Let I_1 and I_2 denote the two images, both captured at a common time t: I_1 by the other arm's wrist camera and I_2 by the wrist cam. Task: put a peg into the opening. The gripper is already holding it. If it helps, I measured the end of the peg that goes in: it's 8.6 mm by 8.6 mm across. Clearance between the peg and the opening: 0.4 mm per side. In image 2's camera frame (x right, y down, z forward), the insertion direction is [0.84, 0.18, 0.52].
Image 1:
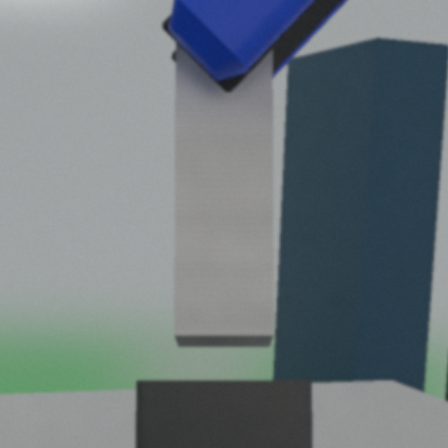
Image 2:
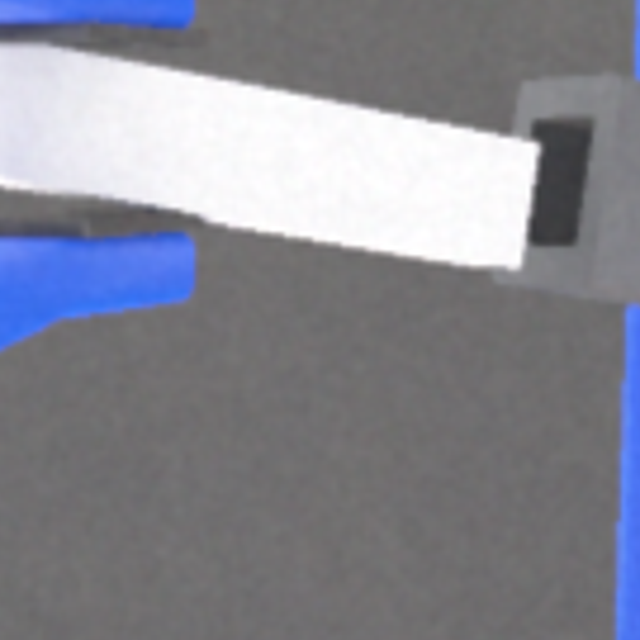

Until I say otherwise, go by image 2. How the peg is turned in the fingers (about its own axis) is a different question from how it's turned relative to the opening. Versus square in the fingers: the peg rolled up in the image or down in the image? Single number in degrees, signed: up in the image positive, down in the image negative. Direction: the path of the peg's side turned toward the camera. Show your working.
Across its tip, its midline runs from (491, 265) to (509, 145)
Square in the fingers, that would run from (490, 265) to (510, 145)
So it's rolled about 1° up in the image
Answer: +1

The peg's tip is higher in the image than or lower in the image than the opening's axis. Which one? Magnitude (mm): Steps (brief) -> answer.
Tip at (500, 205), opening at (554, 181)
Gap along the axis ≈ 4.0 mm
Pushed straight in, it lands at (549, 214)
Its miss has a component of 33.5 px down in the image
Scale that way ≈ 14.01 px/mm
Offset = 33.5 / 14.01 = 2.4 mm
Answer: lower, 2.4 mm

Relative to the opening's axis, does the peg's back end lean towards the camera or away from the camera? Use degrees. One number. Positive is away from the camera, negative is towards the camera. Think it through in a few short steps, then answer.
If it were straight, the peg would be seen about 63° from end-on
It's seen about 63° from end-on
Its back end leans 63 - 63 = 0°
Answer: 0

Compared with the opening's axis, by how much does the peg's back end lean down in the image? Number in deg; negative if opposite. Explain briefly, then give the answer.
Tip at (500, 205)
30 mm back along its center line: (90, 129)
If it were straight, that would be at (90, 128)
The difference has a component of 0.5 px down in the image
At about 15.55 px/mm, that's 0.5 / 15.55 = 0.0 mm
Its back end leans asin(0.0 / 30) = 0° that way
Answer: 0

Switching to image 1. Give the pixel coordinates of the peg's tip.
(224, 341)

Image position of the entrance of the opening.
(224, 387)

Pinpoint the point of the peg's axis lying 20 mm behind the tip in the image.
(224, 125)

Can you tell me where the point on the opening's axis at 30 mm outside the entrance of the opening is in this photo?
(224, 72)

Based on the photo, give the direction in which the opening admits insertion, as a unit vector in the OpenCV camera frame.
[0.00, 1.00, -0.10]

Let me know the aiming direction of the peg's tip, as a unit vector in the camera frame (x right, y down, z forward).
[0.00, 1.00, -0.10]

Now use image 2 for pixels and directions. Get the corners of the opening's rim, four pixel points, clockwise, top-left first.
(533, 118), (595, 115), (576, 247), (513, 244)

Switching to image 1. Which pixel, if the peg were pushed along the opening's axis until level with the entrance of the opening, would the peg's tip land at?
(224, 385)
